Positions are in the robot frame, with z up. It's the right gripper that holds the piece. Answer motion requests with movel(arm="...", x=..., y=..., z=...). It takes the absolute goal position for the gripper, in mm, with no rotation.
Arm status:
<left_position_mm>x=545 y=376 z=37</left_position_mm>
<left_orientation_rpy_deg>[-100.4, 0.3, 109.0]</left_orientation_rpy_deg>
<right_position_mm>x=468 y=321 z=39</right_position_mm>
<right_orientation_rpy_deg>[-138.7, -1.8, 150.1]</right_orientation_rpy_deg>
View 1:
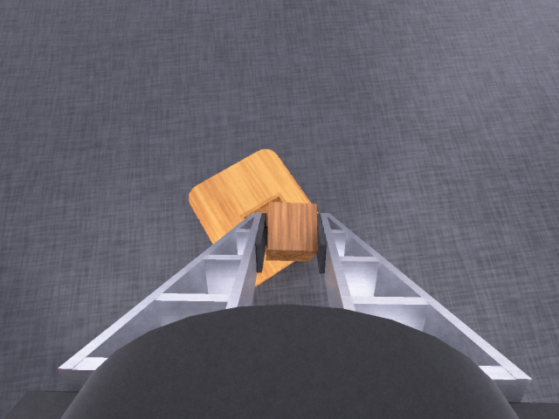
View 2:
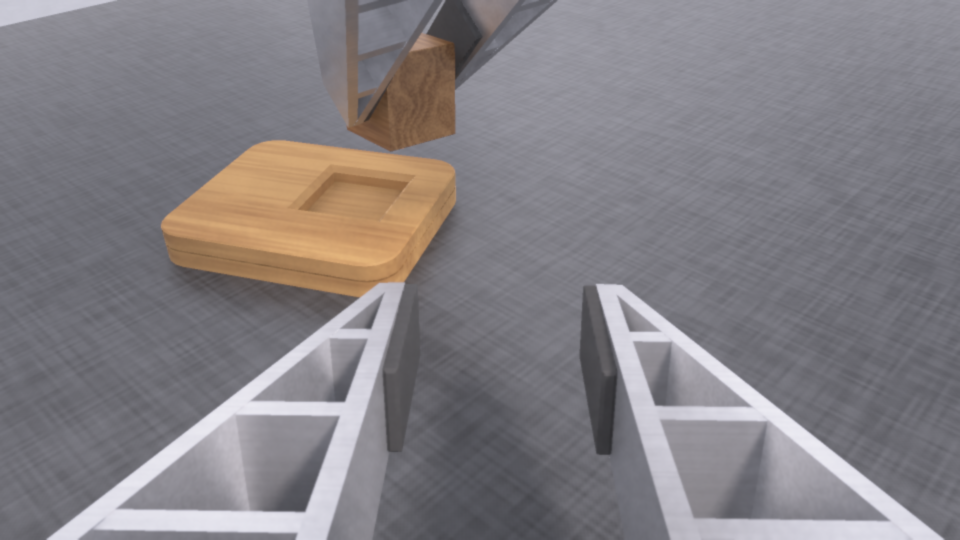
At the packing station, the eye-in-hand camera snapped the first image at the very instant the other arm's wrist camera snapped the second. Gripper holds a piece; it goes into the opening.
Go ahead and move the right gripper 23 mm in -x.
movel(arm="right", x=445, y=321, z=39)
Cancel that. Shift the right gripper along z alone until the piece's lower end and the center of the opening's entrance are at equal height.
movel(arm="right", x=468, y=321, z=20)
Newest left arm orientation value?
[-100.4, 0.3, 109.0]
